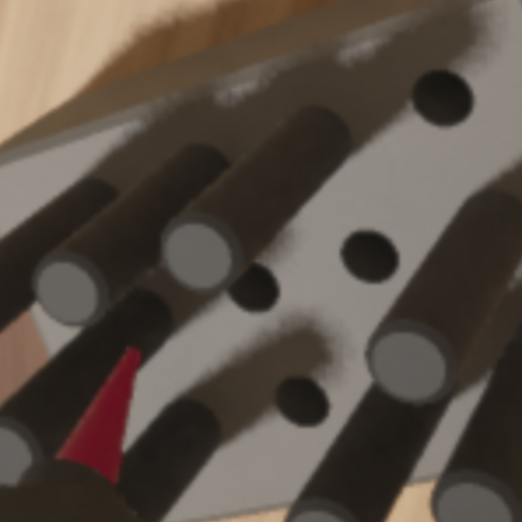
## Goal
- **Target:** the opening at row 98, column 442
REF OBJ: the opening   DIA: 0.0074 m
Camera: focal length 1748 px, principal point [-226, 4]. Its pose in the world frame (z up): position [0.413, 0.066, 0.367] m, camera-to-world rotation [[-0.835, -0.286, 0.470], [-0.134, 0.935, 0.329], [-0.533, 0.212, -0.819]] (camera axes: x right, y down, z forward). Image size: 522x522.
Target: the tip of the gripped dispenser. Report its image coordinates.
[134, 353]
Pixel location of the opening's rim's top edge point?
[445, 69]
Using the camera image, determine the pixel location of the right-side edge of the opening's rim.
[474, 103]
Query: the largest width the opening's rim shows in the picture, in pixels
64 px
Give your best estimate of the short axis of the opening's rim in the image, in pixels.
57 px
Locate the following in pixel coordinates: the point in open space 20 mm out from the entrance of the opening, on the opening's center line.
[403, 143]
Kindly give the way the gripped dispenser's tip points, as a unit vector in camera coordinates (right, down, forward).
[0.42, -0.48, 0.77]
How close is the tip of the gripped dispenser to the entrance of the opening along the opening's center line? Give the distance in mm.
82 mm
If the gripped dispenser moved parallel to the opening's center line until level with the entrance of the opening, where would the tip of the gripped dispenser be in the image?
[372, 108]
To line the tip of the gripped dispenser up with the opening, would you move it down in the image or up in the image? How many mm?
Up, 3 mm
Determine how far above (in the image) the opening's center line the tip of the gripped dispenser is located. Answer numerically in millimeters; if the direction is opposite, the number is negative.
-3
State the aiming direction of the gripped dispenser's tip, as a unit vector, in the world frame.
[0.15, -0.25, -0.96]
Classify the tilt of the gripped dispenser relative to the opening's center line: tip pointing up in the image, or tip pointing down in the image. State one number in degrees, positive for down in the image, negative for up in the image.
-16
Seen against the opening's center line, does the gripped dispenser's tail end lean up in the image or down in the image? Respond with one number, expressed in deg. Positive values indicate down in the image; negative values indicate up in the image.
16
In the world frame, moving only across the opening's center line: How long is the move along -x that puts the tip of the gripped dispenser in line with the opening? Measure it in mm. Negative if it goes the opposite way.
8
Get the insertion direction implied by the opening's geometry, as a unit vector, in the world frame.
[0.00, 0.00, -1.00]
